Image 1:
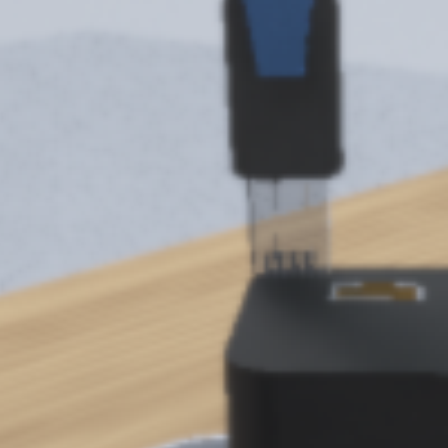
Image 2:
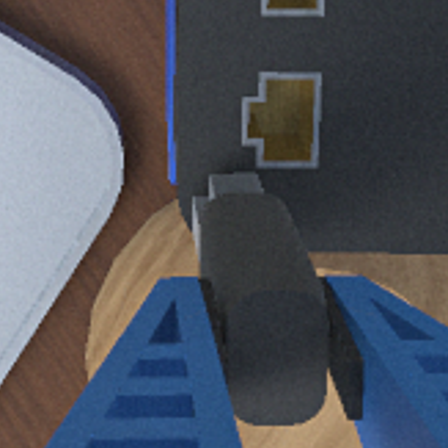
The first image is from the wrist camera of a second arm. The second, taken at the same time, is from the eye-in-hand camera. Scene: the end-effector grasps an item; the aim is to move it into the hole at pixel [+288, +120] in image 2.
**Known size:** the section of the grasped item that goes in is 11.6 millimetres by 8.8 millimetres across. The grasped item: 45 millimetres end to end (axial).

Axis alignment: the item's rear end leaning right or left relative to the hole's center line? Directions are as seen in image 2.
right
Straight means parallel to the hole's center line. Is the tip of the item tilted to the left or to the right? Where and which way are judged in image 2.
The tip is tilted to the left.
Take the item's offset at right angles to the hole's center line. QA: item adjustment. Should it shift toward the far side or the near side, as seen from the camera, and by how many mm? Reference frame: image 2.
Near side, 9.8 mm
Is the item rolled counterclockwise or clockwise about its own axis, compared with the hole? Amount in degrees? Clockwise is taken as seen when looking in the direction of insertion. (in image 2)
counterclockwise, 1°
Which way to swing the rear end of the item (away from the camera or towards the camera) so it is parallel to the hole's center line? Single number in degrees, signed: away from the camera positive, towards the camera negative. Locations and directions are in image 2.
-1
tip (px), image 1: (292, 270)
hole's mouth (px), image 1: (376, 293)
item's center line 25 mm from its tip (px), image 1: (285, 102)
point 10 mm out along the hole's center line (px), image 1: (376, 225)
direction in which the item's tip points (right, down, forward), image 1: [0.00, 0.91, 0.42]
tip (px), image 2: (231, 212)
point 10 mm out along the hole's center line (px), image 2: (297, 139)
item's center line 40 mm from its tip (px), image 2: (270, 339)
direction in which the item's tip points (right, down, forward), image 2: [-0.01, -0.24, 0.97]
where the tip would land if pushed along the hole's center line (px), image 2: (231, 210)
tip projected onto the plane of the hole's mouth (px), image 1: (292, 278)
